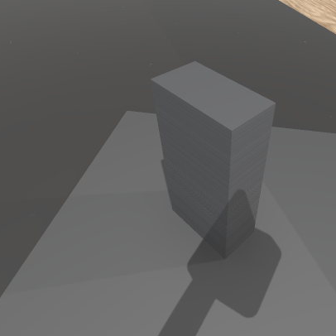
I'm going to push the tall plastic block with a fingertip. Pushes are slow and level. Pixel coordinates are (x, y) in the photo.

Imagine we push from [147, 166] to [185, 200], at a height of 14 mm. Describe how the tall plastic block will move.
It slides, and turns counterclockwise by about 25° (seen from above).
